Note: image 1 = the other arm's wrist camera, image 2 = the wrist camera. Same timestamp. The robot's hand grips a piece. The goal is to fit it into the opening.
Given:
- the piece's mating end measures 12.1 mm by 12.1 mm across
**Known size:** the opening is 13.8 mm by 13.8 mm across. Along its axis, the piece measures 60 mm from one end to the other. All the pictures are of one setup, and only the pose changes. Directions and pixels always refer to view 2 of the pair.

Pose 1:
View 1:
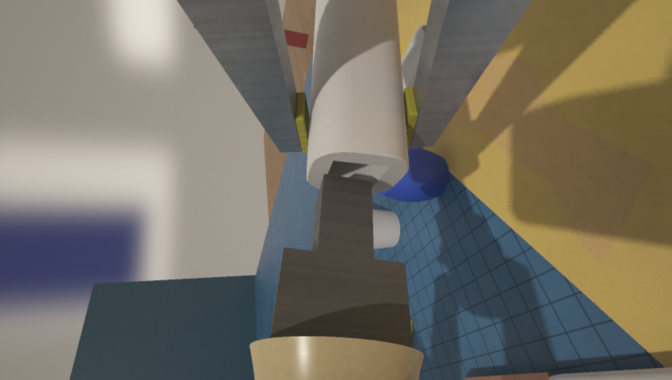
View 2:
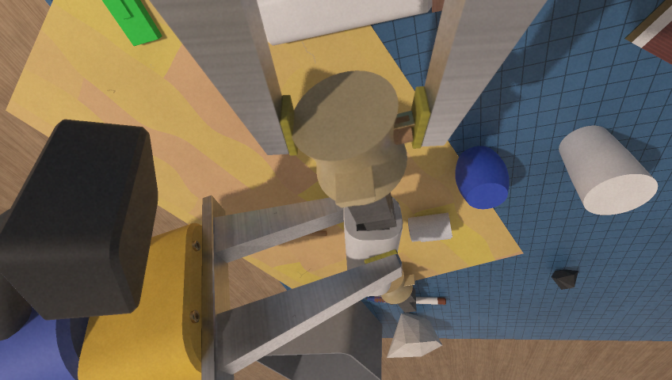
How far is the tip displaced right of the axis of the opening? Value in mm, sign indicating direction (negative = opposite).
+3.6

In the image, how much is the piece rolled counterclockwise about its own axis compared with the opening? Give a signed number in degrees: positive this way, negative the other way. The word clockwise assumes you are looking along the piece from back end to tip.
0

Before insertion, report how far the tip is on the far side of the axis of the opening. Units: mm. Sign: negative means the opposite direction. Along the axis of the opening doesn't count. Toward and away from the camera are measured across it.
-1.8

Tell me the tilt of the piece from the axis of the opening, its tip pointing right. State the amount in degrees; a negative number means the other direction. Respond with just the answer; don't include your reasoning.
+12

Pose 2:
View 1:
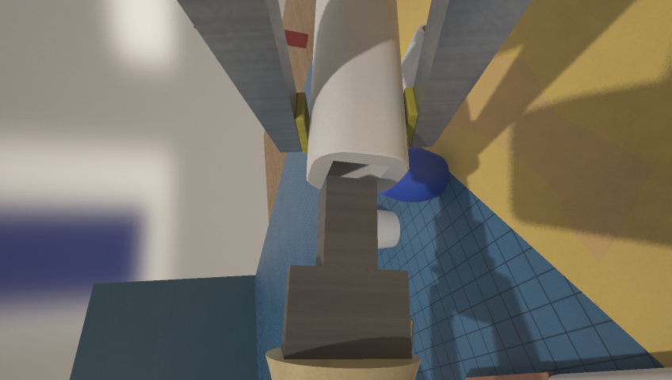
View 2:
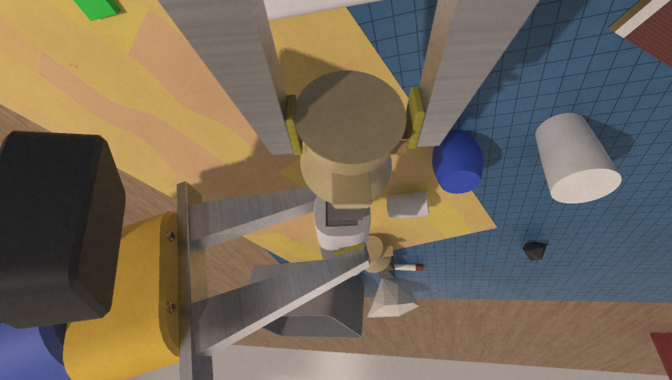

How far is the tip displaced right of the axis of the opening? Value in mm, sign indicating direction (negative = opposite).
+0.2

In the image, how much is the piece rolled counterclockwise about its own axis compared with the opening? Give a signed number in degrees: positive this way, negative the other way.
0

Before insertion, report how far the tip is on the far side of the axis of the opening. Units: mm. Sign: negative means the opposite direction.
-2.1

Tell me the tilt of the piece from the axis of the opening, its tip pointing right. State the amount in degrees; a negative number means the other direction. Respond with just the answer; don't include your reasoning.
-3

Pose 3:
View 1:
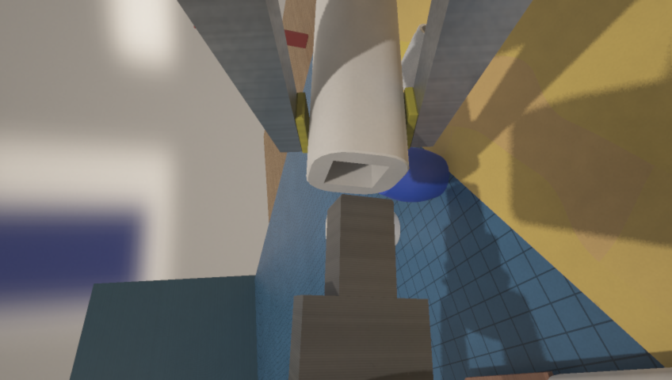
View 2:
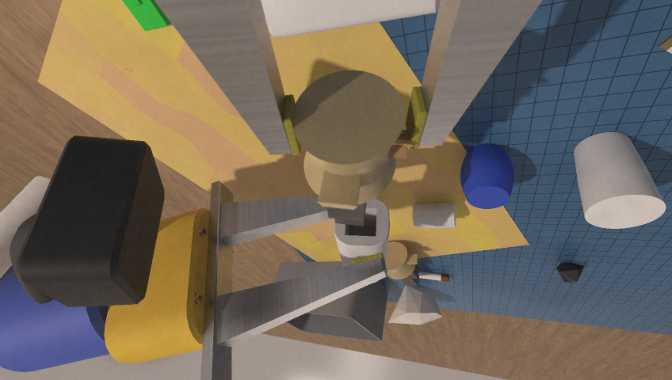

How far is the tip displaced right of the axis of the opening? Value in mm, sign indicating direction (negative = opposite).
-3.9

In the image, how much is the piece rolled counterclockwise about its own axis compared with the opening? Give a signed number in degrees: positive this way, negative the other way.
-4

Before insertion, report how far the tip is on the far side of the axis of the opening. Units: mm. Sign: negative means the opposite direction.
+0.5

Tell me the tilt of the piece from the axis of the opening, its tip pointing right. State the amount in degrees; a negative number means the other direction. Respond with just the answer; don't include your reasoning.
-2

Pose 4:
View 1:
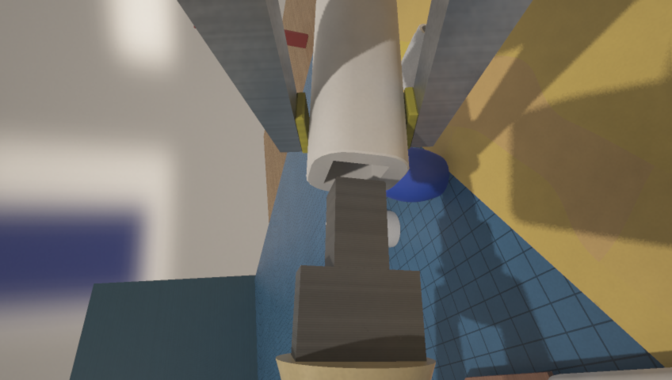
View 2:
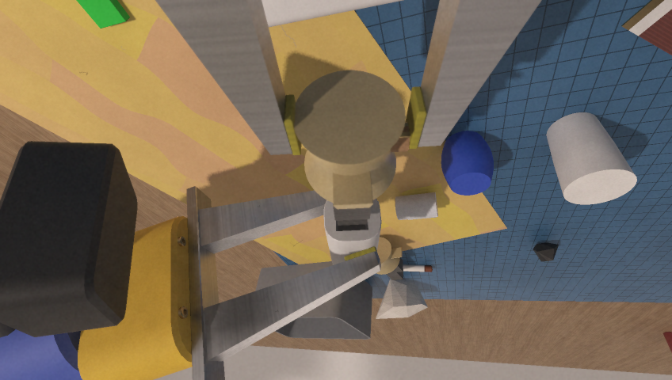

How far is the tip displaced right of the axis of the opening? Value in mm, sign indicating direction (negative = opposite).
0.0

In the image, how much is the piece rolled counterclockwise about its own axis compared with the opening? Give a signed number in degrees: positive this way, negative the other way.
0

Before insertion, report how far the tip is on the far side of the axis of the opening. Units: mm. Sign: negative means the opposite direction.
0.0

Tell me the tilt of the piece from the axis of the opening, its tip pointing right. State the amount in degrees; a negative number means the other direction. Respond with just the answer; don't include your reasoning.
0

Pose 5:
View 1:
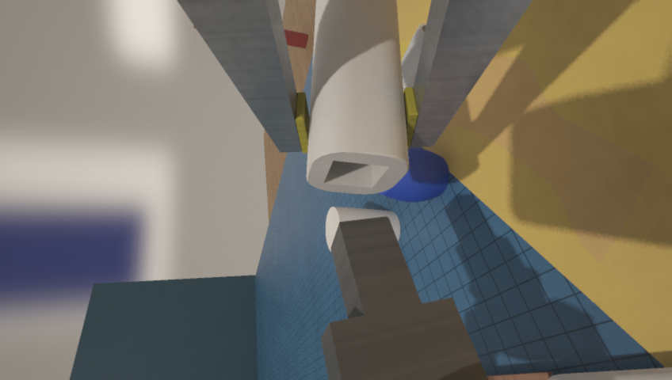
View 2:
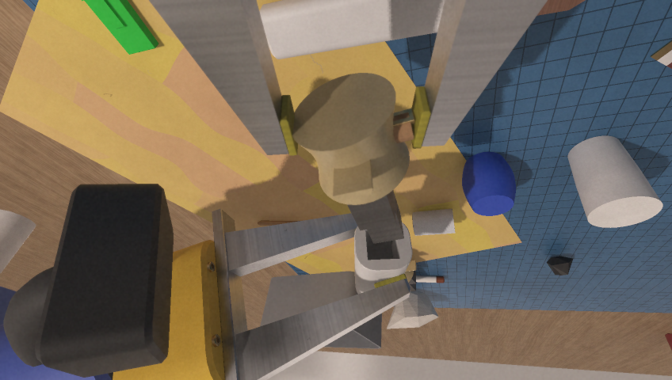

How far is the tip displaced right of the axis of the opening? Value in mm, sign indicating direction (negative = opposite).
+0.9

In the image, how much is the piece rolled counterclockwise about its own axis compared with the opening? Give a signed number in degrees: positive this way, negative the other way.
0

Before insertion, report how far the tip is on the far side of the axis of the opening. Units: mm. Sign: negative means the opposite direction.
+1.4

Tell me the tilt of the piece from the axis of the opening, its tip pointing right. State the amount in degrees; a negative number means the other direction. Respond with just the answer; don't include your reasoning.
+18

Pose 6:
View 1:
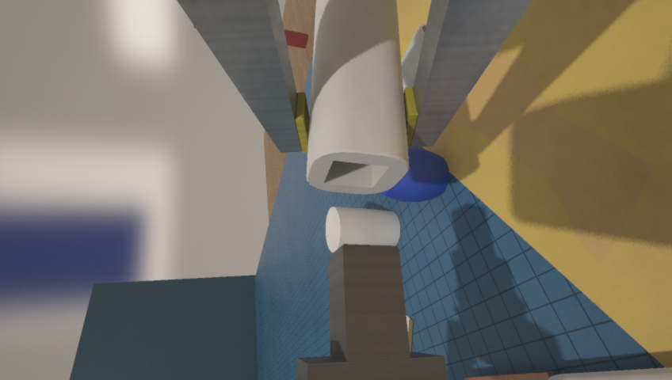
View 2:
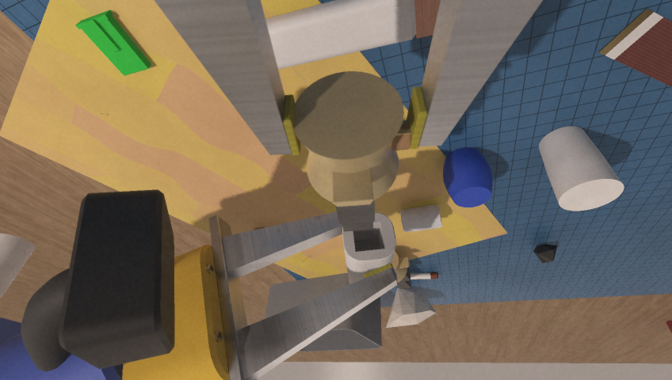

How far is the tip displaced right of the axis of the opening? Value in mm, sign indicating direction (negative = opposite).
-4.7

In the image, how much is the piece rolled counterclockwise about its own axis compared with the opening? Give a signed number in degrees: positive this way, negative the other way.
-3

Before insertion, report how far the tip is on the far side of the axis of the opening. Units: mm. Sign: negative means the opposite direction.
-0.3

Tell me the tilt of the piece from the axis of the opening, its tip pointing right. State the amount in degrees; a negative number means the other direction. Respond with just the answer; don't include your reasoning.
+2
